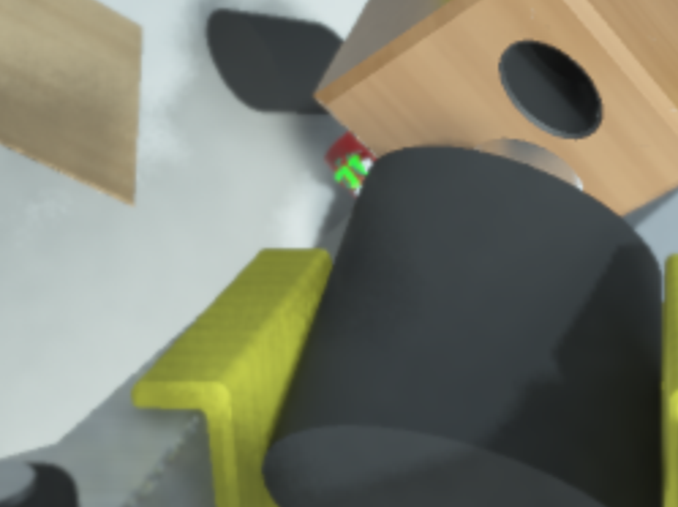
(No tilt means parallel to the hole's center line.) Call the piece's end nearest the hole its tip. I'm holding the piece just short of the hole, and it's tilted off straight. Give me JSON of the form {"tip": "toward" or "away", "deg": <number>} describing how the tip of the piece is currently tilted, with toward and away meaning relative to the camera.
{"tip": "away", "deg": 6}
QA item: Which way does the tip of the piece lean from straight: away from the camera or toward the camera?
The tip leans 6° away from the camera.
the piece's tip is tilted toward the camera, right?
no
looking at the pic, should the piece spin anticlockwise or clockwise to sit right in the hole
clockwise
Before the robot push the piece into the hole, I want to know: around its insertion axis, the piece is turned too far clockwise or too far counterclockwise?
Too far counterclockwise
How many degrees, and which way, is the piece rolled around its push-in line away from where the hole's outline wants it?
24° counterclockwise.
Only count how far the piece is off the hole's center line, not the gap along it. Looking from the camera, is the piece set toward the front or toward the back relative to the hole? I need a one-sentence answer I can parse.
It is set toward the back.
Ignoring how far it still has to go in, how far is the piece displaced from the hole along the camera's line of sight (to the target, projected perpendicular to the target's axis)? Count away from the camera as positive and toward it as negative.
+2.2 mm
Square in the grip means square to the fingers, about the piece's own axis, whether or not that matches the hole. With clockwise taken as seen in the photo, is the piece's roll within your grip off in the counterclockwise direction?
No
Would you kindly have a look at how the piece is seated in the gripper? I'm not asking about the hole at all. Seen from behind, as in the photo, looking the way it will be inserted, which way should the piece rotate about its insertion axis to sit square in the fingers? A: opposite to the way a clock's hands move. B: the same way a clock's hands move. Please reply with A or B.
A
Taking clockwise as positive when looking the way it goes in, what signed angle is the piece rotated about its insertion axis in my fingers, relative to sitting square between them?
28°
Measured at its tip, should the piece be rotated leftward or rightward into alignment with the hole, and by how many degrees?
Rightward, 4°
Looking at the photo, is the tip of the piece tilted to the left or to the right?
To the left.
